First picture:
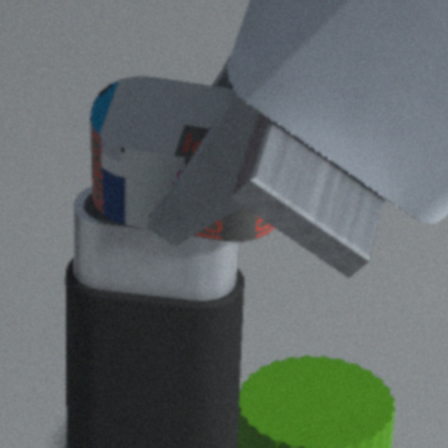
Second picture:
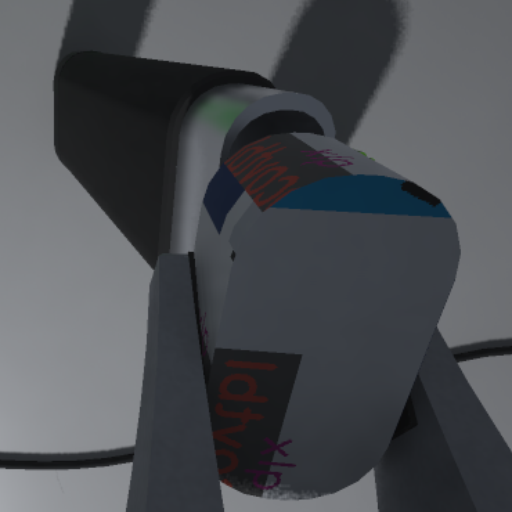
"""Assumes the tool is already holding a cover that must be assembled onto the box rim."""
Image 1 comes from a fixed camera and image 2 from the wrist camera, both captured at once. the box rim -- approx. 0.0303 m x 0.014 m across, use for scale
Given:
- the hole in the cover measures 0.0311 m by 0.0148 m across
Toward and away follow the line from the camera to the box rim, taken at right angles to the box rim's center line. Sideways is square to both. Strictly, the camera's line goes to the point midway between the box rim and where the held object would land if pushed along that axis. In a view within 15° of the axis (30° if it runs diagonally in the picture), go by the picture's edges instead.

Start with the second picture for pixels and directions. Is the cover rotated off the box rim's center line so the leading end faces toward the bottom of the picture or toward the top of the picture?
up

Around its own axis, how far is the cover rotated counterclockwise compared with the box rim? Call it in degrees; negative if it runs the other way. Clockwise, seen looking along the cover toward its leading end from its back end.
-3.0

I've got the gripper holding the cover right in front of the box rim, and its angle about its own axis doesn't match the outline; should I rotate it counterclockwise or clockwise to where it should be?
Rotate it 3.0° counterclockwise.

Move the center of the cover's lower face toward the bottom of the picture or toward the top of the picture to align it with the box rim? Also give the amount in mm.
up, 5.4 mm

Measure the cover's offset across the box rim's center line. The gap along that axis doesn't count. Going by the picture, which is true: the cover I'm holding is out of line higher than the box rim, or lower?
lower

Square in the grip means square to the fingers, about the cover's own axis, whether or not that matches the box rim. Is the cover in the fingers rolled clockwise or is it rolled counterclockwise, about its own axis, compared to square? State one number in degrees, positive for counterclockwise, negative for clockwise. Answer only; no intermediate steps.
0.0

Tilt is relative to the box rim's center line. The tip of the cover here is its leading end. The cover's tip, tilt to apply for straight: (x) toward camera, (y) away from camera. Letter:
x

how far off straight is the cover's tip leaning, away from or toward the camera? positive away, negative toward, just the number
+10.0°
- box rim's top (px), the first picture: [155, 209]
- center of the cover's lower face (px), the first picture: [188, 198]
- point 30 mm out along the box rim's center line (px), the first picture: [158, 64]
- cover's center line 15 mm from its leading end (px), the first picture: [189, 138]
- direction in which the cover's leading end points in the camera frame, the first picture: [0.05, 0.65, 0.76]
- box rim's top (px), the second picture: [266, 223]
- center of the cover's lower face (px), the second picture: [266, 280]
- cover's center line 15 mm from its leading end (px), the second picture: [301, 338]
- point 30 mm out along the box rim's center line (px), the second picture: [443, 331]
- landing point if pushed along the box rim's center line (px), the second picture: [254, 270]
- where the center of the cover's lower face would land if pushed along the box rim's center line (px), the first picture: [188, 214]
